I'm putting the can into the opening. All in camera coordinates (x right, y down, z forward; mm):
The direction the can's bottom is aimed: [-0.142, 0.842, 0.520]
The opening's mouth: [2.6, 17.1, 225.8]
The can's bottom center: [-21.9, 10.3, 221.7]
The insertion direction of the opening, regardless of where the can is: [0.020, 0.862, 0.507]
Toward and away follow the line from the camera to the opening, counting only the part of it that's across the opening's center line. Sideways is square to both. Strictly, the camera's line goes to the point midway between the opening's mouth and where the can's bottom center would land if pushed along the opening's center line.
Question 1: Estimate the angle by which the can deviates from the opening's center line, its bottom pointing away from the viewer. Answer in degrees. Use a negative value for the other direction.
2
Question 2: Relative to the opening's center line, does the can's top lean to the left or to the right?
Right
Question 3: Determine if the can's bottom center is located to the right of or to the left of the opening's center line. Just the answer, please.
Left
